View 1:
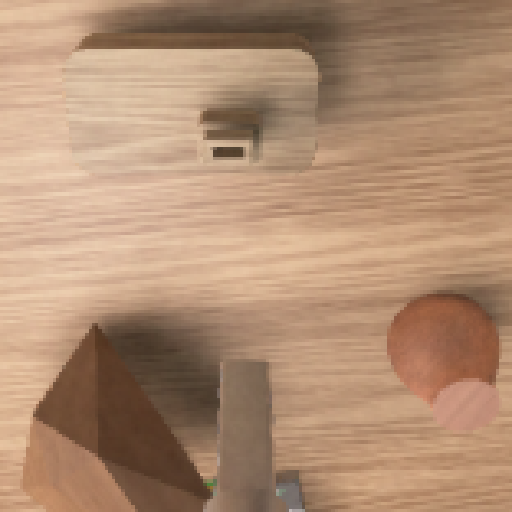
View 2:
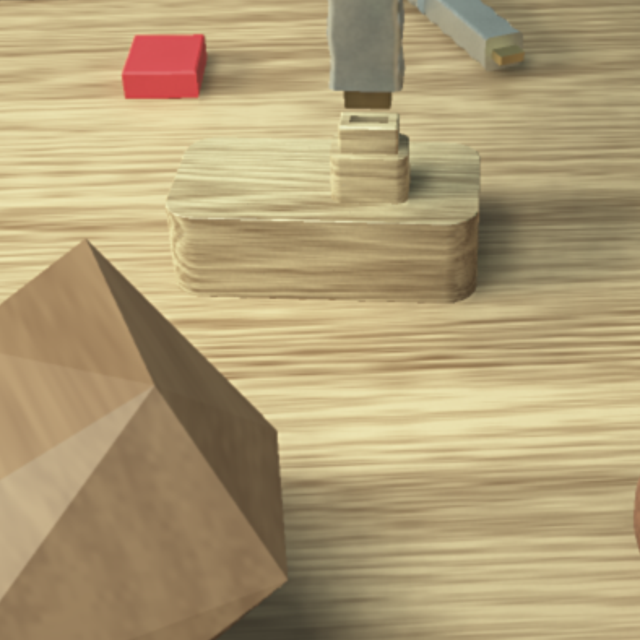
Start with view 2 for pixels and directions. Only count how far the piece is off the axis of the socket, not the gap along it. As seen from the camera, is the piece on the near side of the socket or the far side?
near

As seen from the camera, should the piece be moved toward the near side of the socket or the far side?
far
